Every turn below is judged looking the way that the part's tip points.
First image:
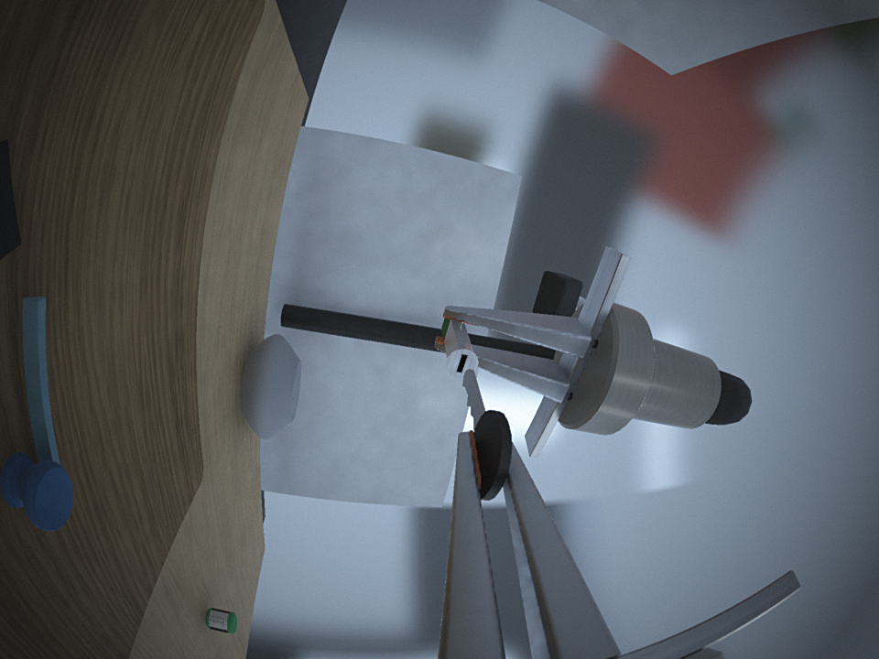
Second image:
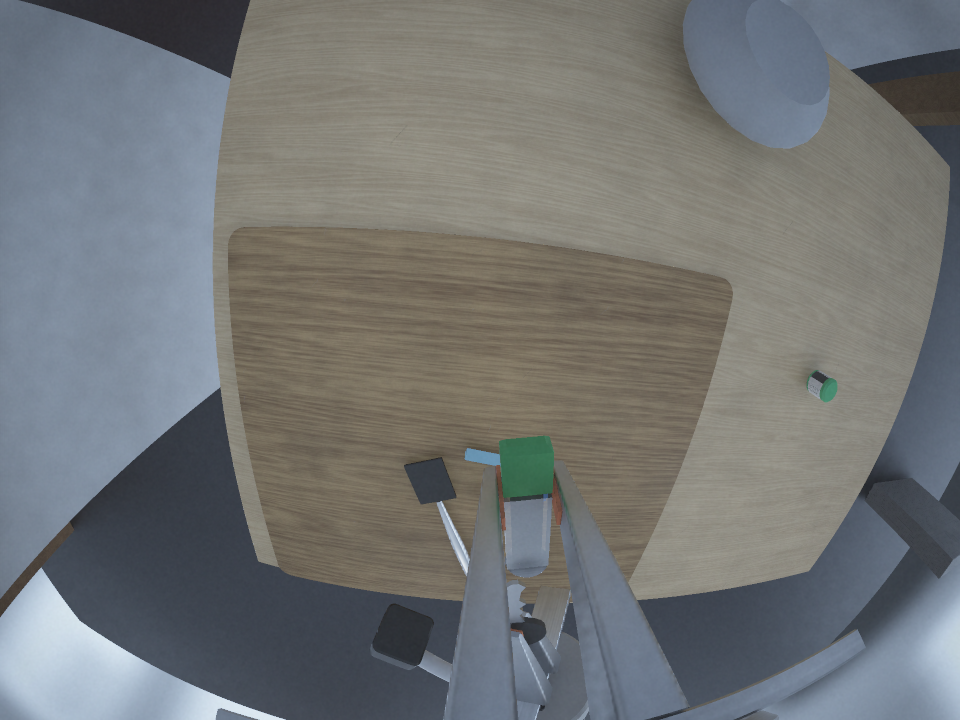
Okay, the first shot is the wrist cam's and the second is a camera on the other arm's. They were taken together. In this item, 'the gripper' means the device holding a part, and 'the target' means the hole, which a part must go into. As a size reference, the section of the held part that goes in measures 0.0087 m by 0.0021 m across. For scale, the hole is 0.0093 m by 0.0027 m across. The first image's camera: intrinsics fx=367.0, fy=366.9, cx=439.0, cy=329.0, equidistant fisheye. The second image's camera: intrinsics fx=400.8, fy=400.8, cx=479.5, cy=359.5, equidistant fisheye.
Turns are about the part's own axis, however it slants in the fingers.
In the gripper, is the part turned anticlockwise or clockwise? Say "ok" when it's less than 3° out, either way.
Clockwise

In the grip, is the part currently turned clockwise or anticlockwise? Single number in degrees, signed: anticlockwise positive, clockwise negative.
-21
